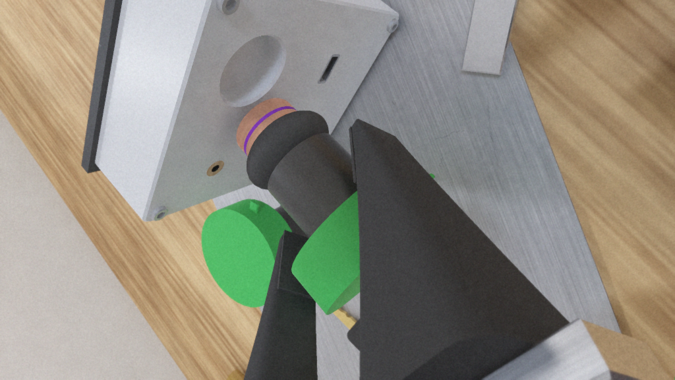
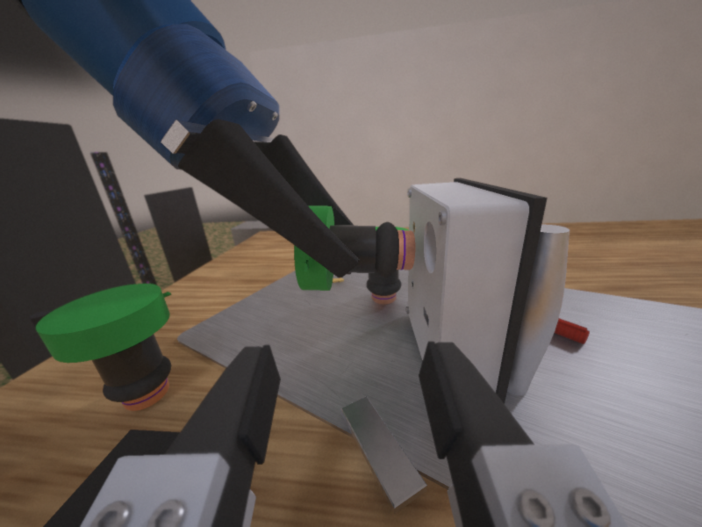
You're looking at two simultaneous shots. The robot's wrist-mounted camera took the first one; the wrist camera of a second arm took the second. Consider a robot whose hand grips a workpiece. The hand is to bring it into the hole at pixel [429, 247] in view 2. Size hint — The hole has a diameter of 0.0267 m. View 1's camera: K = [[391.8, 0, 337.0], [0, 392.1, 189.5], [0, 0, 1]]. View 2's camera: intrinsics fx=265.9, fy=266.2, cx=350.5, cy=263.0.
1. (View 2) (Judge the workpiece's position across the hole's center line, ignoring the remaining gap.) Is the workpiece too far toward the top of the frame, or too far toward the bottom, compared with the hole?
Too far toward the bottom
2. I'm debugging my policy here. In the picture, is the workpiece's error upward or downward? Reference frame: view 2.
Downward
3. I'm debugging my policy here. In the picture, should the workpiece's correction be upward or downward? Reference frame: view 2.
Upward
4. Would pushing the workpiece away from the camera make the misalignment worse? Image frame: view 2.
Yes
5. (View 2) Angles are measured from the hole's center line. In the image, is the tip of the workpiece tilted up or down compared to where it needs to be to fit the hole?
down
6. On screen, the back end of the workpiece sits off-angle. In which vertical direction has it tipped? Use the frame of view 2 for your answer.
Up
